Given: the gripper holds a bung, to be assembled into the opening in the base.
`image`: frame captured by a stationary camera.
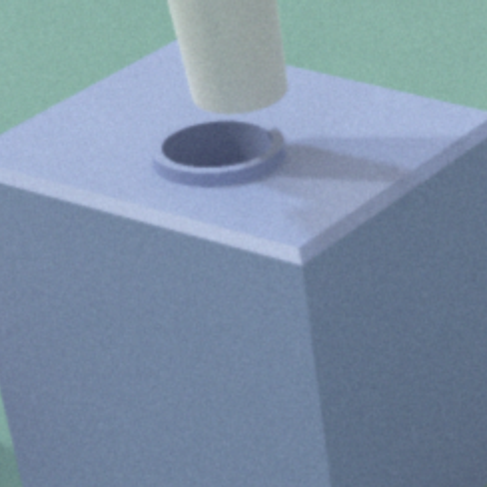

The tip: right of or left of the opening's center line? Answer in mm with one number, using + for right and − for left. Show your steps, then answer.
Tip at [240, 90], opening at [217, 143]
Gap along the axis ≈ 7.2 mm
Pushed straight in, it lands at [247, 143]
Its miss has a component of 30.2 px right
Scale that way ≈ 7.77 px/mm
Offset = 30.2 / 7.77 = 3.9 mm
Final answer: 3.9

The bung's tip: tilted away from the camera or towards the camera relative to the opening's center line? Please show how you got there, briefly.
Tip at [240, 90]
10 mm back along its center line: [226, 17]
If it were straight, that would be at [229, 14]
The difference has a component of 2.1 px towards the camera
At about 2.99 px/mm, that's 2.1 / 2.99 = 0.7 mm
Its upper end leans asin(0.7 / 10) = 4° that way, so its tip points away from the camera
Final answer: away
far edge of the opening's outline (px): [214, 121]
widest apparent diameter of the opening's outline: 112 px
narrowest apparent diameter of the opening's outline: 46 px
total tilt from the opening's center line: 5°
